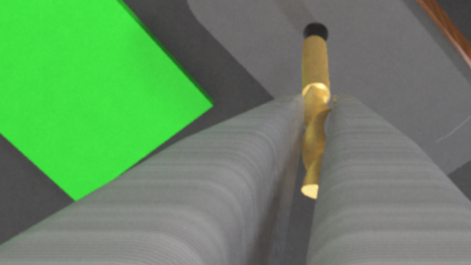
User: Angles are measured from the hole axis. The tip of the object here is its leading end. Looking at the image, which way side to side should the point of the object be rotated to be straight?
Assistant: Right
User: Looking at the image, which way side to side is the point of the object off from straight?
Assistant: Left
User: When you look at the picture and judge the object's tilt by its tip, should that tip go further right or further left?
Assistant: The tip should go further right.
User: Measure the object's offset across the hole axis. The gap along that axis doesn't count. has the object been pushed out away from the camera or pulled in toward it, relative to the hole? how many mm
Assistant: pushed out away from the camera, 0.8 mm
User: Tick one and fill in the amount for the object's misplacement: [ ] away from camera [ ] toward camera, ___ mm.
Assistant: Away from camera, 0.8 mm
